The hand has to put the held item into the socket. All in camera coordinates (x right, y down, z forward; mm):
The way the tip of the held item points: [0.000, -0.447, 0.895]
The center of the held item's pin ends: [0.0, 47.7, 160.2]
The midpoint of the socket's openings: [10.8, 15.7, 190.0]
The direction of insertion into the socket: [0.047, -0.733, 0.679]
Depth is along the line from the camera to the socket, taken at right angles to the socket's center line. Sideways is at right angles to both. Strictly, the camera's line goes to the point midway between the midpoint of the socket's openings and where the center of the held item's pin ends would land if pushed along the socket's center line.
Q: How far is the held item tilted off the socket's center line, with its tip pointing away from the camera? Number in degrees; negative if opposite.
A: 21

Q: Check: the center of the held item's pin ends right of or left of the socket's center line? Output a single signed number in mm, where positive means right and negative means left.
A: -8.8

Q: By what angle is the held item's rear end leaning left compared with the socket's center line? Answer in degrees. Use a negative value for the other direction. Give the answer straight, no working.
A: -3
